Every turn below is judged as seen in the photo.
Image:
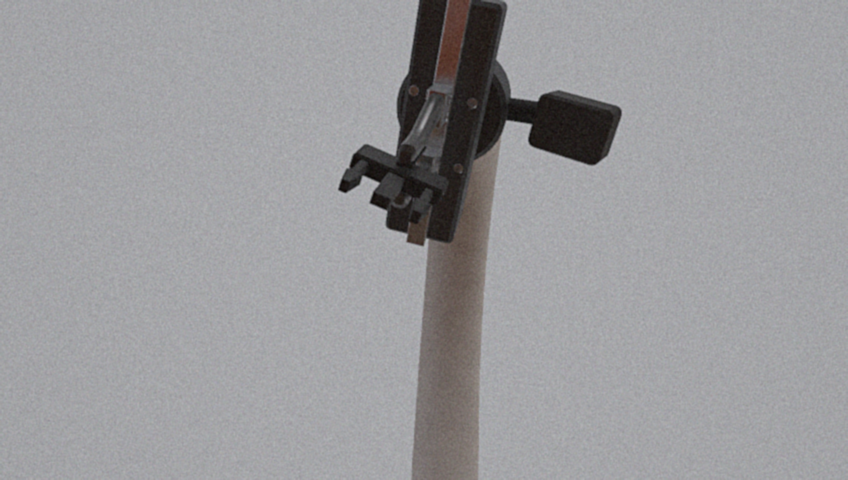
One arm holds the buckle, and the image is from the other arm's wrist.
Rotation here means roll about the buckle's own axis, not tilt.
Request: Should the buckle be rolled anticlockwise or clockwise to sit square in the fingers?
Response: anticlockwise
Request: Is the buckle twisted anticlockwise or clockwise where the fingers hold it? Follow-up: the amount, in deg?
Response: 11.1° clockwise
